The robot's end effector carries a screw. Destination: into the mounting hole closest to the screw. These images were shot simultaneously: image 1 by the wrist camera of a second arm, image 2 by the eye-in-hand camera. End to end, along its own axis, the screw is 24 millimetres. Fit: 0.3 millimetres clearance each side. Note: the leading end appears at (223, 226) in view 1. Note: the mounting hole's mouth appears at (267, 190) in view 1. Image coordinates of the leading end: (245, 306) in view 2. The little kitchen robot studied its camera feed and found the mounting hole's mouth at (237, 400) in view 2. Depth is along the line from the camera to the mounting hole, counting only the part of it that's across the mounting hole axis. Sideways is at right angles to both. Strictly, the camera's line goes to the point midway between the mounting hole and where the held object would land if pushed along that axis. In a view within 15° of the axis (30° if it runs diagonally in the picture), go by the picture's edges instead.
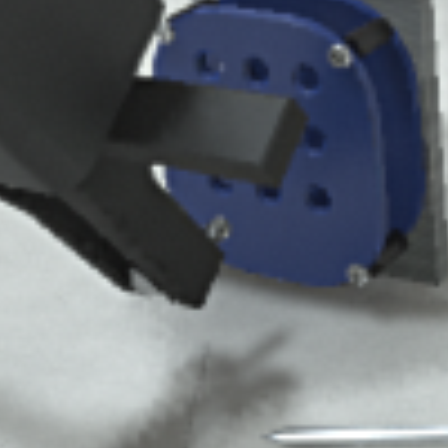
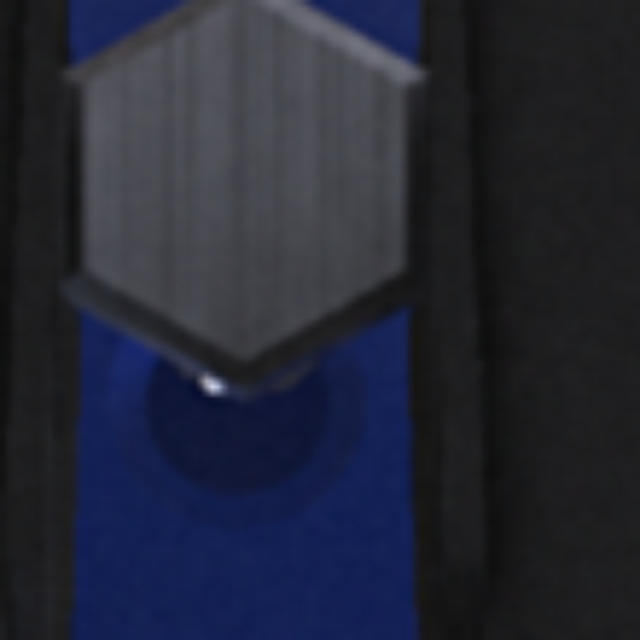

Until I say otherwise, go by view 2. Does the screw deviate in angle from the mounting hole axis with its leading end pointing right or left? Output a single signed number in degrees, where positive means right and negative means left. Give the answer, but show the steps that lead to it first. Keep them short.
Leading end at (245, 306)
20 mm back along its center line: (244, 200)
If it were straight, that would be at (244, 200)
The difference has a component of 0.0 px right
At about 56.78 px/mm, that's 0.0 / 56.78 = 0.0 mm
Its rear end leans asin(0.0 / 20) = 0° that way
=> 0
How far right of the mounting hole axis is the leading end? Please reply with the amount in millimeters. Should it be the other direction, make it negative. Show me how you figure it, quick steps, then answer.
Leading end at (245, 306), mounting hole at (237, 400)
Gap along the axis ≈ 14.6 mm
Pushed straight in, it lands at (245, 362)
Its miss has a component of 8.2 px right
Scale that way ≈ 41.22 px/mm
Offset = 8.2 / 41.22 = 0.2 mm
=> 0.2
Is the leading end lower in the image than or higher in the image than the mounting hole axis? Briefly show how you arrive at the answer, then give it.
Leading end at (245, 306), mounting hole at (237, 400)
Gap along the axis ≈ 14.6 mm
Pushed straight in, it lands at (245, 362)
Its miss has a component of 37.8 px up in the image
Scale that way ≈ 41.11 px/mm
Offset = 37.8 / 41.11 = 0.9 mm
=> higher
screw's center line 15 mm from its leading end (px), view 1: (174, 260)
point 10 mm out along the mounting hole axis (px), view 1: (237, 211)
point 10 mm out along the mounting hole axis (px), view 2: (236, 366)
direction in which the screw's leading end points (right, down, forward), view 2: [0.00, 0.10, 0.99]
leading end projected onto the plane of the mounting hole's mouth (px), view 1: (267, 194)
